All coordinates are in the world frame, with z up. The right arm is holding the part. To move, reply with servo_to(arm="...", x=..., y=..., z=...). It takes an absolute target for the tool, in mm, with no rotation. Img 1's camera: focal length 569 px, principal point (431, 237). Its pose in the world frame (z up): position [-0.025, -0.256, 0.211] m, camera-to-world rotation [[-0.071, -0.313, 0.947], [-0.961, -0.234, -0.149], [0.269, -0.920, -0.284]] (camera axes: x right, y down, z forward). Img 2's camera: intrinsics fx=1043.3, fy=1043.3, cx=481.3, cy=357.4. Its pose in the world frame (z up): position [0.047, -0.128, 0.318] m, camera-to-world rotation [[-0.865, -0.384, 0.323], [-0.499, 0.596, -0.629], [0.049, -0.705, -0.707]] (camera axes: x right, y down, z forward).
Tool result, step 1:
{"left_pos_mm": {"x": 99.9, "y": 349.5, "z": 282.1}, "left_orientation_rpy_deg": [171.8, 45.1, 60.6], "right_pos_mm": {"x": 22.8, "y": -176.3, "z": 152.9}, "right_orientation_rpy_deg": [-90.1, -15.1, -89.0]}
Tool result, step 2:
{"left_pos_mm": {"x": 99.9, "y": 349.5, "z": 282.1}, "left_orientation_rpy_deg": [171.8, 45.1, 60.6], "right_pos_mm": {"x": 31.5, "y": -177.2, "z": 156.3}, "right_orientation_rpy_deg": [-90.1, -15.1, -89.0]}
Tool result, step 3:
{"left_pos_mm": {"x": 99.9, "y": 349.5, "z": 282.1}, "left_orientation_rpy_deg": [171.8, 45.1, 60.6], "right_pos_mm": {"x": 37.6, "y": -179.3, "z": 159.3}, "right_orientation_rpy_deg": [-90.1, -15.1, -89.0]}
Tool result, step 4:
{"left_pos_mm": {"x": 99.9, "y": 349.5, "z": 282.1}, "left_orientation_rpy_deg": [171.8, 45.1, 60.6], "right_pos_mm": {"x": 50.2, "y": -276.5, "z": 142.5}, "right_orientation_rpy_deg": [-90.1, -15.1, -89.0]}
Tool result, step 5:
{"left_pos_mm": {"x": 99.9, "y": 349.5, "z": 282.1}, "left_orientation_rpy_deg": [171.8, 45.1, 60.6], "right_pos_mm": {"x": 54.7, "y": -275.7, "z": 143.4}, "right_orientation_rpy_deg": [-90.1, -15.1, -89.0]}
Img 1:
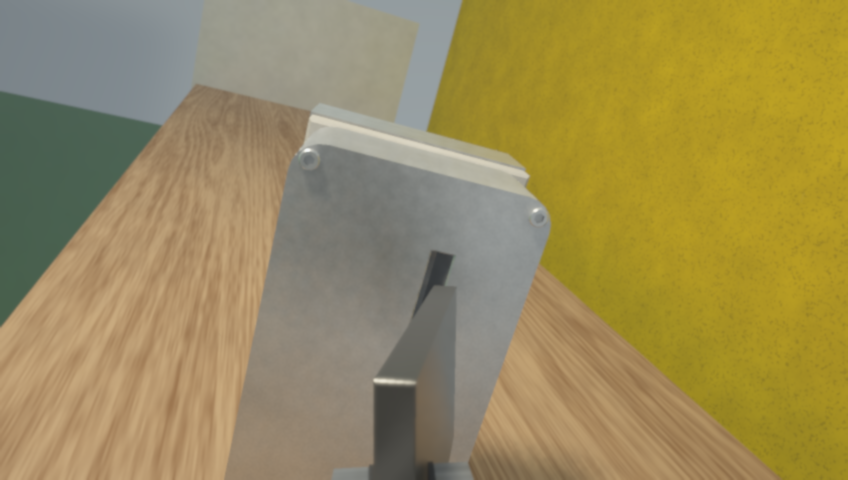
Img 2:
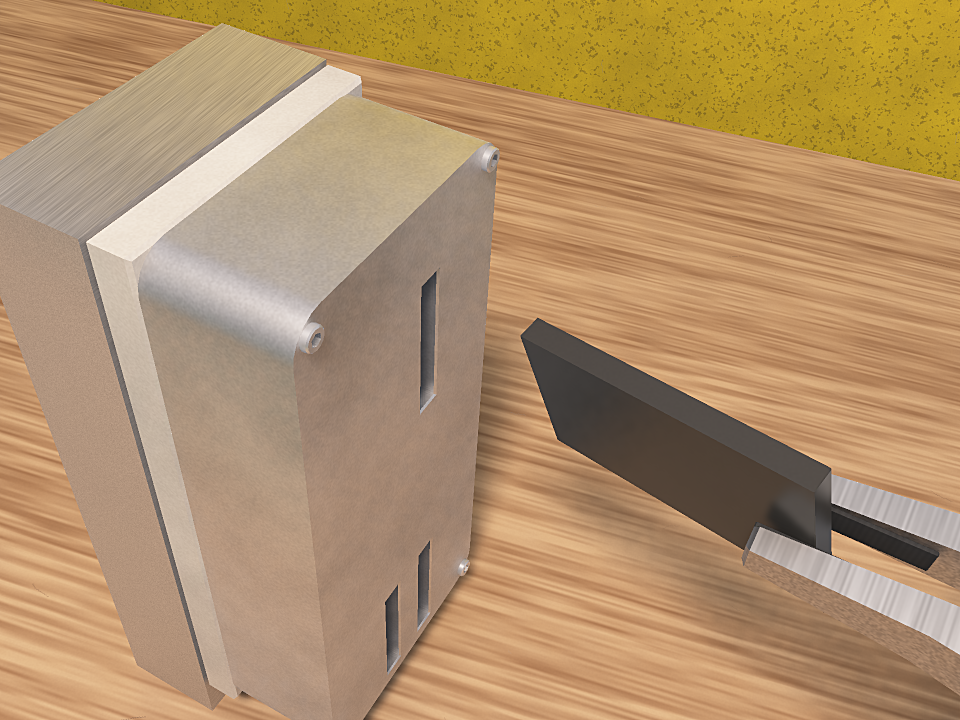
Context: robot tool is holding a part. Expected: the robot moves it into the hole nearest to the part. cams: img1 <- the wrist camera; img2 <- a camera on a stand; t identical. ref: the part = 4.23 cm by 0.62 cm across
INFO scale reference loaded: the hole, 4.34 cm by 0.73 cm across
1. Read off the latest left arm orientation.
[171.8, 45.1, 60.6]
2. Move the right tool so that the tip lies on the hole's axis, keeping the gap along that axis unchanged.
servo_to(arm="right", x=54.7, y=-273.2, z=141.7)
